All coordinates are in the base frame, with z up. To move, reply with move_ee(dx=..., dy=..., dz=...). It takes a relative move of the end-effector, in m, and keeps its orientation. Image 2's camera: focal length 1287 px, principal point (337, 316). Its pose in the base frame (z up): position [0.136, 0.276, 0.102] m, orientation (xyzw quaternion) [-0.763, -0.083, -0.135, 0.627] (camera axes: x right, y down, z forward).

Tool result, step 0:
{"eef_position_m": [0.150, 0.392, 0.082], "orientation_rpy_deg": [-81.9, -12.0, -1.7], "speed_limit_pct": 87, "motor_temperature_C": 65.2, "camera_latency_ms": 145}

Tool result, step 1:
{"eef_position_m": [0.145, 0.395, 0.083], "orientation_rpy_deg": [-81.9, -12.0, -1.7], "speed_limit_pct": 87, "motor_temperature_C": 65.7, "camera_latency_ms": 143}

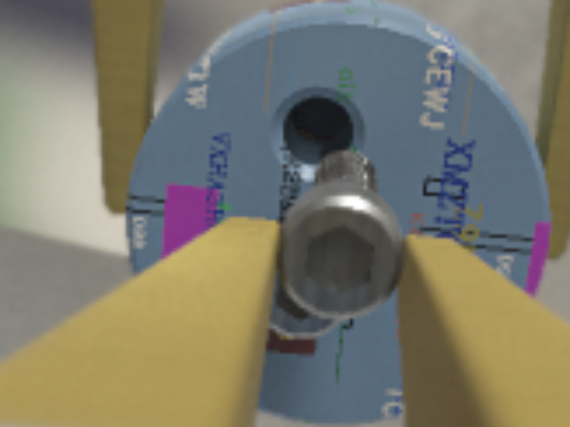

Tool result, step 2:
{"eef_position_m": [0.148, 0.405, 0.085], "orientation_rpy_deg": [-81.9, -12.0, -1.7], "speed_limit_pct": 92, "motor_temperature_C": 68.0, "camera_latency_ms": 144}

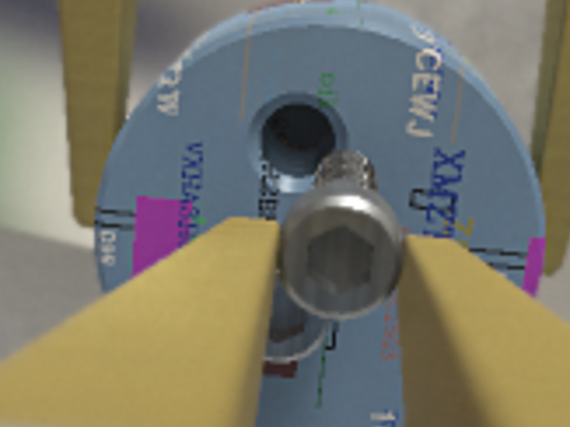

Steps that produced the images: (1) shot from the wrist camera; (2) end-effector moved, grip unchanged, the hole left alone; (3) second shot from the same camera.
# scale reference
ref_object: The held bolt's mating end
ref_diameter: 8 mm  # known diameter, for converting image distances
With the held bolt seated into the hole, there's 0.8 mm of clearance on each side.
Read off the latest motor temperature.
68.0 C
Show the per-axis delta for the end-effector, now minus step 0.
[-0.002, 0.013, 0.003]
